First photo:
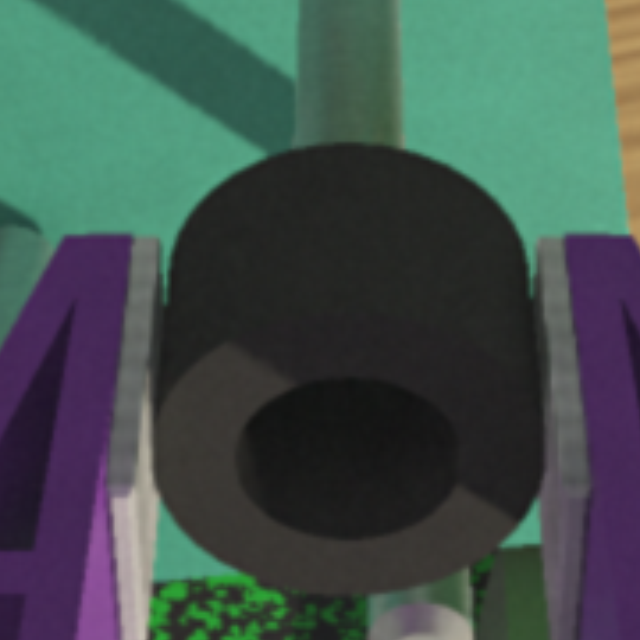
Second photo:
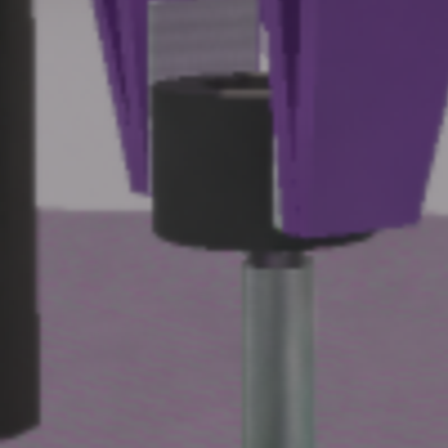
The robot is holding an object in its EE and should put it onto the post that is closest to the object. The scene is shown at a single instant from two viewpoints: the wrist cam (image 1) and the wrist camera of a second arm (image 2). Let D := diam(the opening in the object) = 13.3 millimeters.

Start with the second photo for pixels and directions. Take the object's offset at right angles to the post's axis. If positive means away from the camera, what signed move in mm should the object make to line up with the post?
+1 mm

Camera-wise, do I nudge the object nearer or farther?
farther

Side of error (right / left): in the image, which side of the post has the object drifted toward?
Left

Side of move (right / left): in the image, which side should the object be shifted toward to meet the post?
Right
